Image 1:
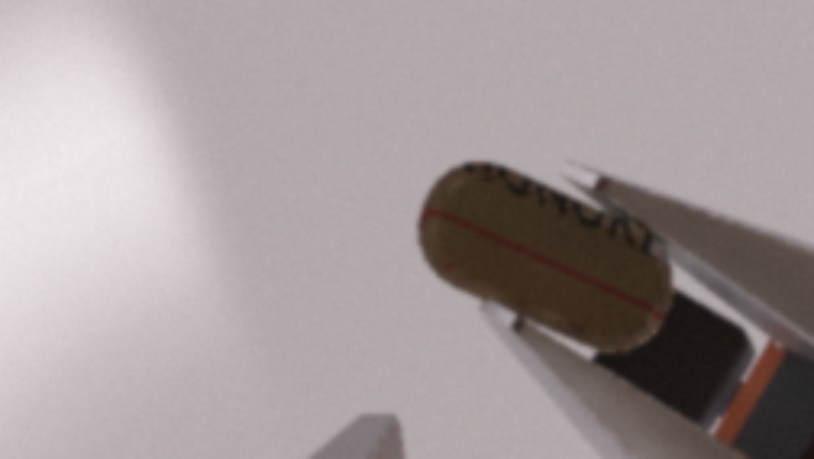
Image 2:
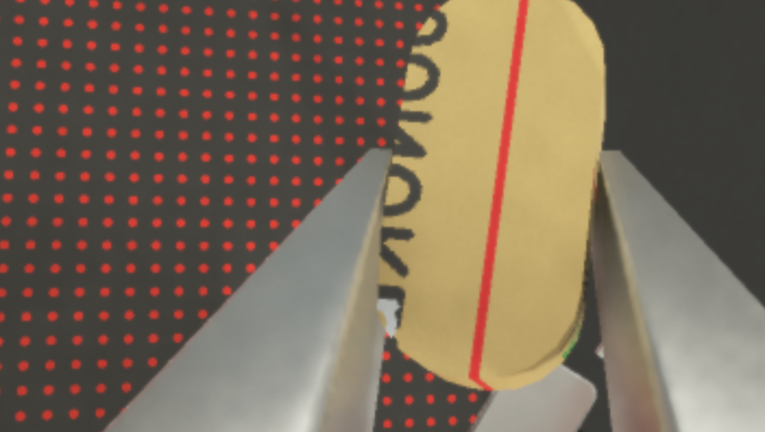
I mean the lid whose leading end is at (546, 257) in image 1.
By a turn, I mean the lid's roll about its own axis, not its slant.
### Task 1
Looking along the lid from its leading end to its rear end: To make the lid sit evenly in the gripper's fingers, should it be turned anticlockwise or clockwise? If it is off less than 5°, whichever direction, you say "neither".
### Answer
Clockwise

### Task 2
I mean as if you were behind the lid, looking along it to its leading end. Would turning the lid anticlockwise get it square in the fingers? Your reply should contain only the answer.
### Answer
Yes

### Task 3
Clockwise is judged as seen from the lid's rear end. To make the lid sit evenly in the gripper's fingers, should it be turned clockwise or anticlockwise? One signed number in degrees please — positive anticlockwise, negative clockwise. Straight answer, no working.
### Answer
7

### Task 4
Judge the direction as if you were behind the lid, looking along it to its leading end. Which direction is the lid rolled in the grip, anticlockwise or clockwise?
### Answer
Clockwise
